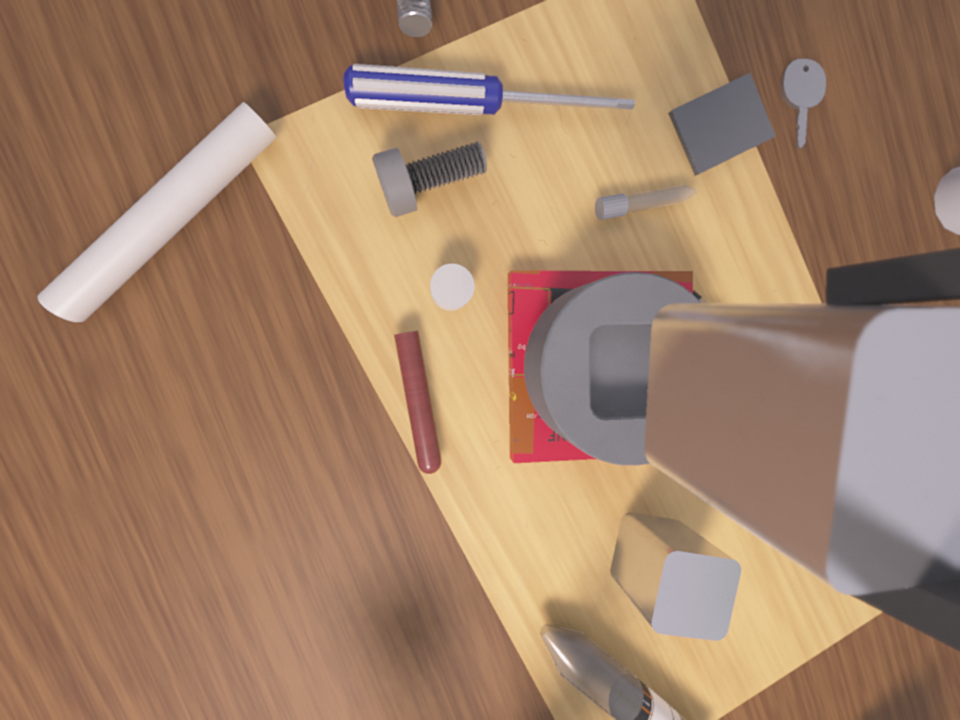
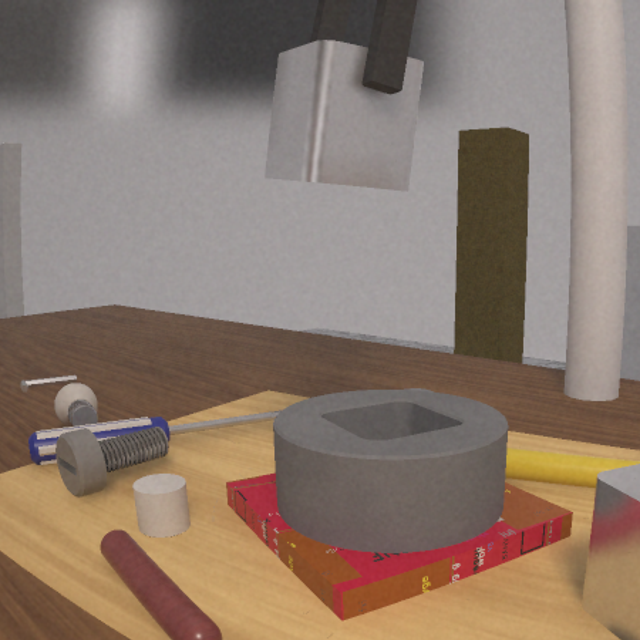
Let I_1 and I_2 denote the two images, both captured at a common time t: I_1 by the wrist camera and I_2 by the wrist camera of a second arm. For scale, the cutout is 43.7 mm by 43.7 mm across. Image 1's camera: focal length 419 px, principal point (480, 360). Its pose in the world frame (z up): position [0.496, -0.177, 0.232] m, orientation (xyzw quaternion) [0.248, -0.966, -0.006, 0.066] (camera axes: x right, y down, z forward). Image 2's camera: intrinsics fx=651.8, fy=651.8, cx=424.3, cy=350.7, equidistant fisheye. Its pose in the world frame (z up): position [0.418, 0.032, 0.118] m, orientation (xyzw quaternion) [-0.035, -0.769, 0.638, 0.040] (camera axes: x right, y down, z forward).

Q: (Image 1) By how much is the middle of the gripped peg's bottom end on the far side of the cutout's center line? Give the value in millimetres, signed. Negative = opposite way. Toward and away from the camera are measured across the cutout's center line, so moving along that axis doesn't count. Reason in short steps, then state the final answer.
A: Image 1: leading end at (723, 385), cutout at (635, 370)
Image 2: leading end at (334, 184), cutout at (390, 417)
Let g be the gap along the axis, d the offset away from image 1's camera, and s the offset downward in image 1
s ≈ 0.8 mm
In image 1 it looks 21.0 mm out along the axis: 0.47 g + 0.88 d = 21.0
In image 2 it looks 82.3 mm out along the axis: 0.96 g + 0.11 d - 0.26 s = 82.3
Solving: g = 88.6 mm, d = -23.5 mm
Final answer: -23.5
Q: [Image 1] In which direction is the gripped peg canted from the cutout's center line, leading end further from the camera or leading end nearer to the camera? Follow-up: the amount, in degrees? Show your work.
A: If it were straight, the gripped peg would be seen about 38° from end-on
It's seen about 42° from end-on
Its rear end leans 42 - 38 = 4° further from the camera, so its leading end points nearer to the camera
Final answer: 4 deg nearer
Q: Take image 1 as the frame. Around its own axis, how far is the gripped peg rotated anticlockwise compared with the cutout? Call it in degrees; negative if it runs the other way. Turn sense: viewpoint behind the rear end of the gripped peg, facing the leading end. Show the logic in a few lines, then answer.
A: Across its leading end, its midline runs from (716, 464) to (730, 303)
Matched to the cutout, that would run from (716, 464) to (730, 303)
So it's rolled about 0°
Final answer: 0
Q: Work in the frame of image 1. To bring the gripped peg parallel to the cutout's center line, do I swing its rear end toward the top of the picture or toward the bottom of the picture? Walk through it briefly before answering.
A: Leading end at (723, 385)
30 mm back along its center line: (843, 420)
If it were straight, that would be at (838, 403)
The difference has a component of 15.8 px toward the bottom of the picture
At about 5.48 px/mm, that's 15.8 / 5.48 = 2.9 mm
Its rear end leans asin(2.9 / 30) = 6° that way, so its leading end points toward the top of the picture
Final answer: up
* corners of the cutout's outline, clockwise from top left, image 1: (591, 324), (679, 323), (678, 415), (591, 418)
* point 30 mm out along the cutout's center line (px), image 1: (672, 376)
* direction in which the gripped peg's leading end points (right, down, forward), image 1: [-0.17, -0.15, 0.97]
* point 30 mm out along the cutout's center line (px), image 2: (391, 341)
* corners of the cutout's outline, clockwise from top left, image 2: (315, 412), (405, 397), (469, 422), (371, 442)
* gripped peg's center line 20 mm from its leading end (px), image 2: (340, 129)
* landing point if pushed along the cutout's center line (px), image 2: (335, 424)
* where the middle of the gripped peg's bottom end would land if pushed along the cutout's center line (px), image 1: (588, 365)
